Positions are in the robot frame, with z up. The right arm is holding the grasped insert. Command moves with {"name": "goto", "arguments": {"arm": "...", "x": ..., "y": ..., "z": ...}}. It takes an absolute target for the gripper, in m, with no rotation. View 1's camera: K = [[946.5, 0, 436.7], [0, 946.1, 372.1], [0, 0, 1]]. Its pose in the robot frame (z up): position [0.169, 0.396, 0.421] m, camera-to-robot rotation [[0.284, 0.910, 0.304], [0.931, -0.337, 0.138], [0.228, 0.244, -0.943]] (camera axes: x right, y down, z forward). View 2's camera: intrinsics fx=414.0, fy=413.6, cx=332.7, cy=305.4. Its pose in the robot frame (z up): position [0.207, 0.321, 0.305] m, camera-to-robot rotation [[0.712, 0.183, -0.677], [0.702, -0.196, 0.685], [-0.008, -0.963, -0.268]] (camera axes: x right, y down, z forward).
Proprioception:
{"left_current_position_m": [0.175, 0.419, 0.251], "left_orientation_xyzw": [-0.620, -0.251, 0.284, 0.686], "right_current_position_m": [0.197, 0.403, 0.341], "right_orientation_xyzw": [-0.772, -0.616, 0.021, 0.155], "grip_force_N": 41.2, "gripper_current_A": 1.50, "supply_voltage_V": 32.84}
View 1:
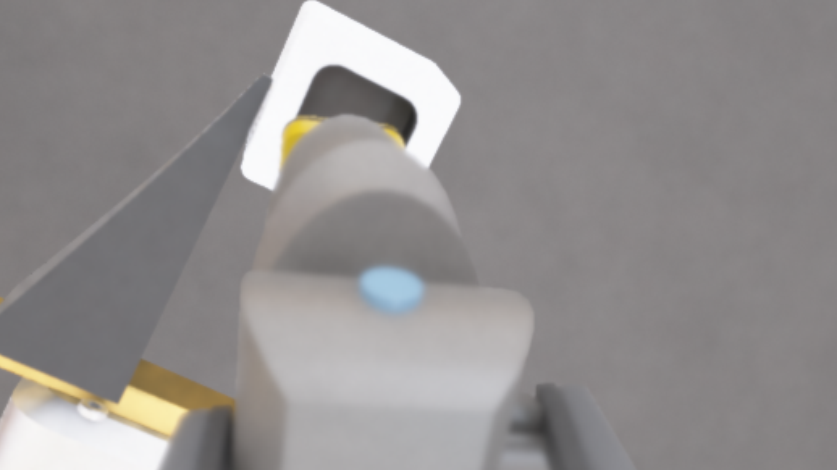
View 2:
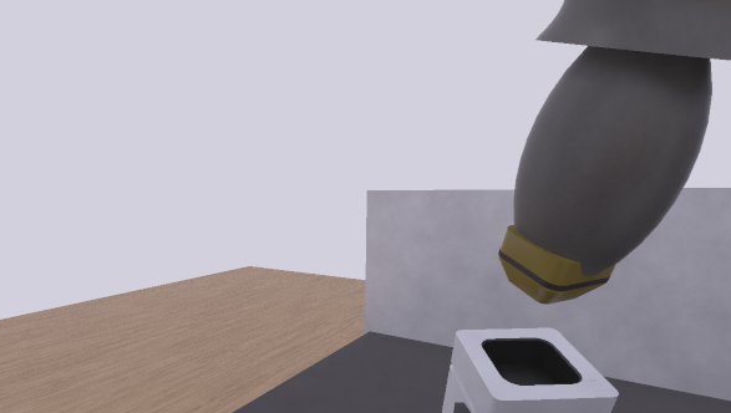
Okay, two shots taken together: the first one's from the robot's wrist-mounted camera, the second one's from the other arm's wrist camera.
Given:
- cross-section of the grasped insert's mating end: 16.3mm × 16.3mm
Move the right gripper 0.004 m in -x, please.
{"name": "goto", "arguments": {"arm": "right", "x": 0.193, "y": 0.403, "z": 0.341}}

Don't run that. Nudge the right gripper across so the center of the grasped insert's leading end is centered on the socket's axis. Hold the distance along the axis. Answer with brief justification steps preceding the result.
Now at [0.197, 0.403, 0.341]
Move by [0.001, 0.003, 0.000]
x: 0.197 + 0.001 = 0.198
y: 0.403 + 0.003 = 0.406
z: 0.341 + 0.000 = 0.341
Answer: {"name": "goto", "arguments": {"arm": "right", "x": 0.198, "y": 0.406, "z": 0.341}}
